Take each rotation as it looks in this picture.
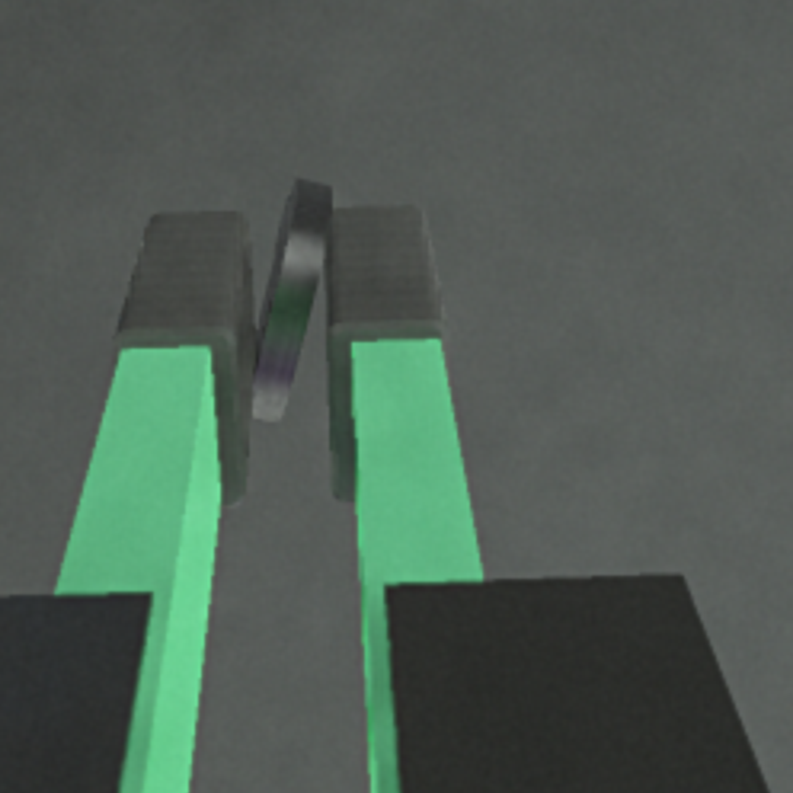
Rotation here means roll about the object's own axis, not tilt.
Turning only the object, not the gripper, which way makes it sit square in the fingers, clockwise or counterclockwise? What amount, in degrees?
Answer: Counterclockwise, 16°
